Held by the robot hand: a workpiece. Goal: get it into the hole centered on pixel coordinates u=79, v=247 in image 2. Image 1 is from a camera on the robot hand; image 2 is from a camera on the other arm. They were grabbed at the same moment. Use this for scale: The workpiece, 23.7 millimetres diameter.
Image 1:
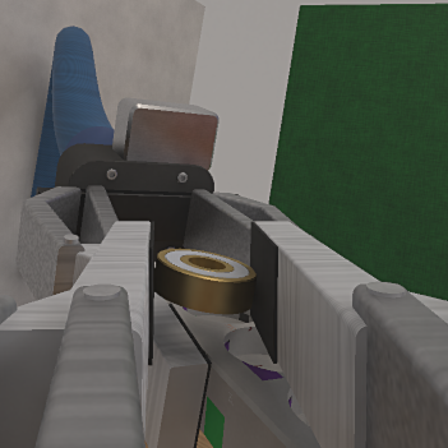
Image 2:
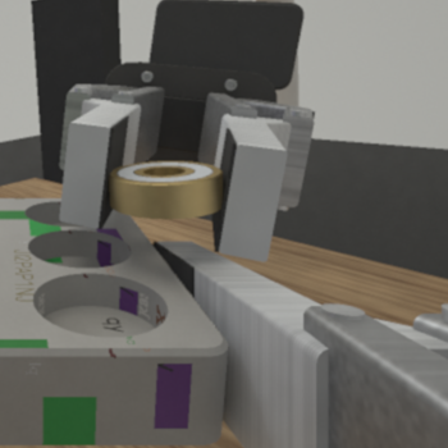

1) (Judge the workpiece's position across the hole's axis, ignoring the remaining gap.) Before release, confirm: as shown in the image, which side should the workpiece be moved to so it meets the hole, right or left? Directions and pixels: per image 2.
Left

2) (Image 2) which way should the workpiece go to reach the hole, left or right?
left

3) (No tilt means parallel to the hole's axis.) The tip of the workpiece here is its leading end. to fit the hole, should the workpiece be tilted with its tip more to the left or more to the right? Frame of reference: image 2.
left
